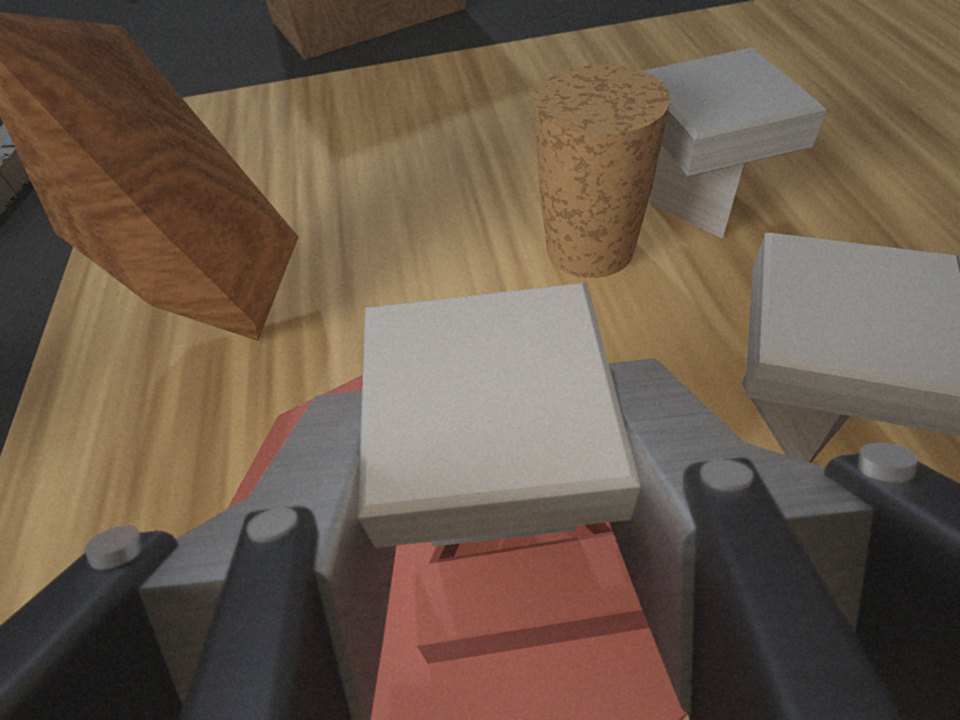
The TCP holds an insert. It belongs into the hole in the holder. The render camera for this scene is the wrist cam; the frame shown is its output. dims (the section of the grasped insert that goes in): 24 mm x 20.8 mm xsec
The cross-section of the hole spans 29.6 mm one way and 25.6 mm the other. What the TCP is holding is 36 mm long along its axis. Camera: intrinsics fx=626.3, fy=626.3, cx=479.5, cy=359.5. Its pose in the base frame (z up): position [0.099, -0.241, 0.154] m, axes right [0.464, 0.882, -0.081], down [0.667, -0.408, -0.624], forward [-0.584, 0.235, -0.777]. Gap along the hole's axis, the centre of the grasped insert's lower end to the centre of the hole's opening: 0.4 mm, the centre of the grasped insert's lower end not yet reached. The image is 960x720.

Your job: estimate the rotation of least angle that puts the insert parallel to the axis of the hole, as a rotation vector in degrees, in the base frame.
[-1, -2, 0]
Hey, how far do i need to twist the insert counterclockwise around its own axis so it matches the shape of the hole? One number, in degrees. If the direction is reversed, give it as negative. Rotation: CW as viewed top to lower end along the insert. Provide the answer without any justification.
+3
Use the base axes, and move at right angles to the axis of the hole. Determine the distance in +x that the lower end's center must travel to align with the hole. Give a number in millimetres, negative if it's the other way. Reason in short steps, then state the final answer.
Move right ≈ 3.2 mm, along [0.41, 0.91, 0.00]
Move away from the camera ≈ 0.6 mm, along [-0.91, 0.41, 0.00]
x: 3.2 × 0.41 + 0.6 × -0.91 = 0.8 mm
Final answer: +0.8
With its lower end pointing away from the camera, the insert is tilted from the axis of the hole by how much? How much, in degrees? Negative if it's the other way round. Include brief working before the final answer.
Lower end at (499, 499)
30 mm back along its center line: (488, 406)
If it were straight, that would be at (487, 401)
The difference has a component of 5.9 px toward the camera
At about 6.03 px/mm, that's 5.9 / 6.03 = 1.0 mm
Its top leans asin(1.0 / 30) = 2° that way, so its lower end points away from the camera
Final answer: +2
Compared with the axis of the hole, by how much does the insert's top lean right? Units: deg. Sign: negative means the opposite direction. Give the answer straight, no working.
0
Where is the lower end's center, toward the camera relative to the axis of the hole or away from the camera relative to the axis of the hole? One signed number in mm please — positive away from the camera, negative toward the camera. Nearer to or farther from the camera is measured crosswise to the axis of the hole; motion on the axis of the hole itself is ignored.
-0.6
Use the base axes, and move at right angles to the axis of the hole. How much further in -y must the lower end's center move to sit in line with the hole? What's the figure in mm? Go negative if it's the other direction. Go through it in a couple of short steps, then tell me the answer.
Move right ≈ 3.2 mm, along [0.41, 0.91, 0.00]
Move away from the camera ≈ 0.6 mm, along [-0.91, 0.41, 0.00]
y: 3.2 × 0.91 + 0.6 × 0.41 = 3.2 mm
Final answer: -3.2
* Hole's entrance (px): (517, 496)
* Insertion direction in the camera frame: [0.08, 0.62, 0.78]
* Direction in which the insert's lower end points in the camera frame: [0.07, 0.60, 0.80]
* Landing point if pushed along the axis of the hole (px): (499, 501)
